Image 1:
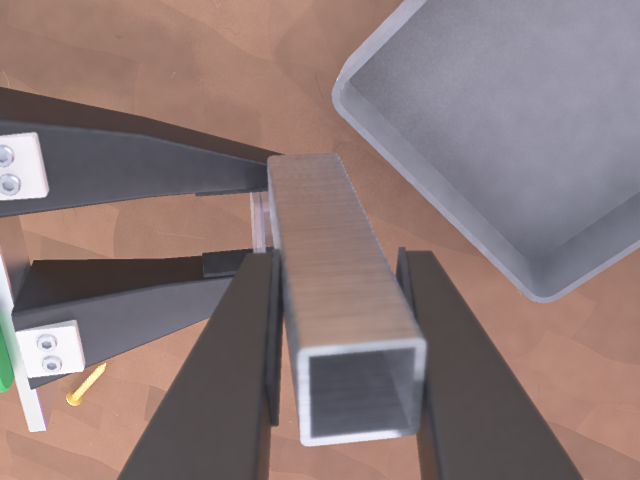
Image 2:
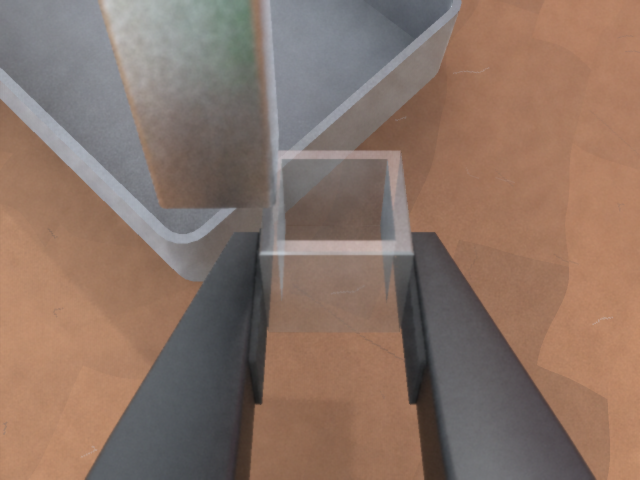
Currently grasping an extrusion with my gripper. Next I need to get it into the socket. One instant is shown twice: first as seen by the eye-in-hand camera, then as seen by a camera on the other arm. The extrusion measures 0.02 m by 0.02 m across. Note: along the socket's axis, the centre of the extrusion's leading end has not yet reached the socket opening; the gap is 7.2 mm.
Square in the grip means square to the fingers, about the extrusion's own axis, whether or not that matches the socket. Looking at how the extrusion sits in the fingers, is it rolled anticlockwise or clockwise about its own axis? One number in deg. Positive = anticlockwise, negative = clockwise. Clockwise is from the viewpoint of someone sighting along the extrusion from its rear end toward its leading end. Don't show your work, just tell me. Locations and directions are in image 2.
0
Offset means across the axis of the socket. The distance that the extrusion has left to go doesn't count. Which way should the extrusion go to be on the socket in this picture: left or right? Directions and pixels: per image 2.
right
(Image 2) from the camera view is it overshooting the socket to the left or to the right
to the left
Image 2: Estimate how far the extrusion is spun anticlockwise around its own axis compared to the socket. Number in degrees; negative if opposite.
+1
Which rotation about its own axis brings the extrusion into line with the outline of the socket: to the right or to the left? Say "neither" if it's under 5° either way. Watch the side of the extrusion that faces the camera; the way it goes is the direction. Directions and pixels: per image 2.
neither
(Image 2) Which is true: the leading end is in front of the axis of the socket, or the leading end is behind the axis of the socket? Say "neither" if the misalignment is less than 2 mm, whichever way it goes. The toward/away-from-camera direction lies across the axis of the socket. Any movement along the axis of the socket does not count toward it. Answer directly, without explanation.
behind
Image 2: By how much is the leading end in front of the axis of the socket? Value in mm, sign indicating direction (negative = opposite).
-2.5
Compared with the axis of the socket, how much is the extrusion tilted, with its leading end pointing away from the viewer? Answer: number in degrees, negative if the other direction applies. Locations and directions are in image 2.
+2
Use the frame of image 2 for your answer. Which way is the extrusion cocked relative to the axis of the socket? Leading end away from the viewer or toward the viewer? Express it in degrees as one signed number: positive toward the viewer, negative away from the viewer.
-2
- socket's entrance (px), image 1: (299, 240)
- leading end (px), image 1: (303, 187)
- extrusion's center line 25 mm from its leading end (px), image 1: (314, 225)
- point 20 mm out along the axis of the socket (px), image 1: (308, 272)
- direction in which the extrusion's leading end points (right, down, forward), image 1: [-0.13, -0.45, 0.89]
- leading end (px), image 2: (221, 166)
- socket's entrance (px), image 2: (335, 197)
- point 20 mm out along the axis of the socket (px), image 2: (337, 112)
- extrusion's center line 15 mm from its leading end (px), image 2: (210, 99)
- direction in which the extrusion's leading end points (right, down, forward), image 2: [0.00, 0.62, 0.78]
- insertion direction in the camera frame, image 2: [0.00, 0.64, 0.77]
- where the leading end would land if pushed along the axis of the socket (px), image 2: (226, 194)
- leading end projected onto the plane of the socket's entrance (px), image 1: (300, 178)
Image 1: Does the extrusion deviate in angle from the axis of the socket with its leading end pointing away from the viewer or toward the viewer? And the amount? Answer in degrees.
0°
